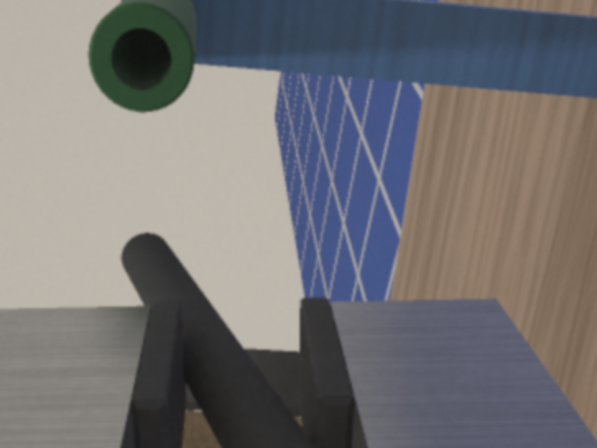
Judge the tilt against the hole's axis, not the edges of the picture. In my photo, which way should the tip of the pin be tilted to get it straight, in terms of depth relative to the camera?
Toward the camera
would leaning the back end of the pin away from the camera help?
yes
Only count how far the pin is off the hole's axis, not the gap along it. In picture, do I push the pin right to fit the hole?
No
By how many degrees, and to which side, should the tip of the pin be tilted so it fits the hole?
16° to the right
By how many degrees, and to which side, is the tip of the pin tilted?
16° to the left
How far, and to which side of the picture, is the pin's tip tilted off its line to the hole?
16° to the left
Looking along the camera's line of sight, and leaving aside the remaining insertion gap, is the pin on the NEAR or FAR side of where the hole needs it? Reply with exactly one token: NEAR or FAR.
FAR
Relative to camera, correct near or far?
Near
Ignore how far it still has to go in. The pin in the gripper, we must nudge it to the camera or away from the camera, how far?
To the camera, 20.9 mm.
